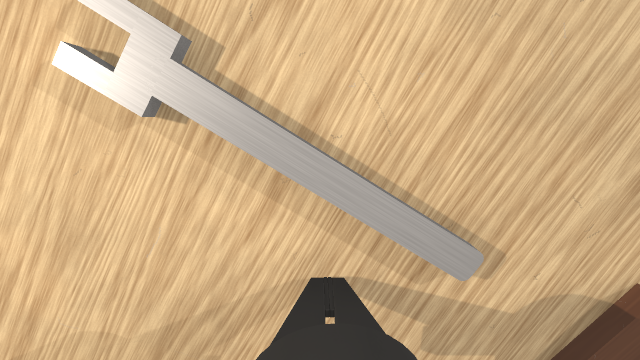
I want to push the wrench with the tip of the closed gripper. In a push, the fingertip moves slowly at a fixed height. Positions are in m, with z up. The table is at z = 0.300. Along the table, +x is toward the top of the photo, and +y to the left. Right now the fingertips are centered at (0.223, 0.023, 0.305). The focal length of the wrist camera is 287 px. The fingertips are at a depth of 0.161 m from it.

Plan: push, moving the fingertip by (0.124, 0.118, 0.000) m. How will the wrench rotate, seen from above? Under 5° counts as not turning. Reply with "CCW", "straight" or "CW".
CW

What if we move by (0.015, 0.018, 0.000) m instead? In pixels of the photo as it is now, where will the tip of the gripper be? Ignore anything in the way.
(294, 256)

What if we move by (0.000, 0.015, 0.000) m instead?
(301, 280)
